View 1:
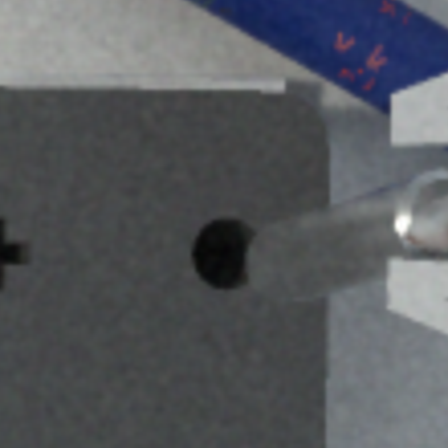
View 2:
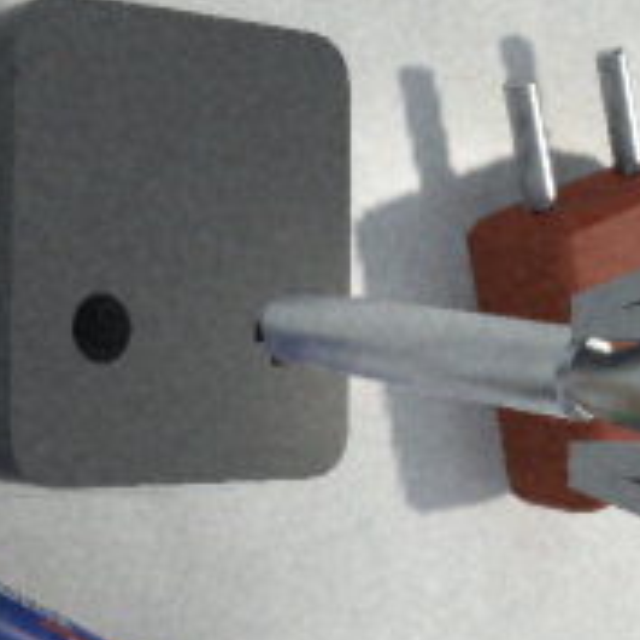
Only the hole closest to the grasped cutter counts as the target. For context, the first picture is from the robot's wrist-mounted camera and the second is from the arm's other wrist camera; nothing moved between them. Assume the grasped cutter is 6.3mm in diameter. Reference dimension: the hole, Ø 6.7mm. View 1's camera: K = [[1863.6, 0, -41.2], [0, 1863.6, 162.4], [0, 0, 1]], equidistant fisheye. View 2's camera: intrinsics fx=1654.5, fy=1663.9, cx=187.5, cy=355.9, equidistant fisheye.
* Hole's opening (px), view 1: (227, 253)
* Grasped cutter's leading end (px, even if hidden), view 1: (281, 263)
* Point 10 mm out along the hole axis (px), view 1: (259, 257)
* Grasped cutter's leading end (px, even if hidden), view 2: (287, 325)
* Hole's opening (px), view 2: (101, 328)
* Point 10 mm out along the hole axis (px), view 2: (162, 326)
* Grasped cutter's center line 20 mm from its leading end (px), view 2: (455, 353)
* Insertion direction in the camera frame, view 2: [-0.58, 0.00, 0.81]
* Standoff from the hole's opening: 24.5 mm
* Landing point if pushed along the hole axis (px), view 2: (125, 329)
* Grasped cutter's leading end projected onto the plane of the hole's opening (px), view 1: (199, 253)

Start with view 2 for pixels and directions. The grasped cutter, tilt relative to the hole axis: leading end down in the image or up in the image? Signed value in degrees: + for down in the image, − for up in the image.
-7

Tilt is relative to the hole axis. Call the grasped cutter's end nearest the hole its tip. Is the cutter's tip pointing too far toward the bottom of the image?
No

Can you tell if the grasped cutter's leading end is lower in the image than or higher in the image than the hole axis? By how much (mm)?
0.2 mm lower

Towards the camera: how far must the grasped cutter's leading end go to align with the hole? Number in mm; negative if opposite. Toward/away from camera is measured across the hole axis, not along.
2.7

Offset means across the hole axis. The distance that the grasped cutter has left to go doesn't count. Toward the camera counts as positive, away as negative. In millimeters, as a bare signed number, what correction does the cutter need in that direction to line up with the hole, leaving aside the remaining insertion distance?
2.7

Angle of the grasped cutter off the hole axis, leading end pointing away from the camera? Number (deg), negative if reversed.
0

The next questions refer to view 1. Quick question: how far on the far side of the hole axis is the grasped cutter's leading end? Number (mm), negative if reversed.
-2.7

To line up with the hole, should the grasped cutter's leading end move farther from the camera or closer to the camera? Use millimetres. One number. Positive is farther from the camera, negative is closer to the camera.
2.7
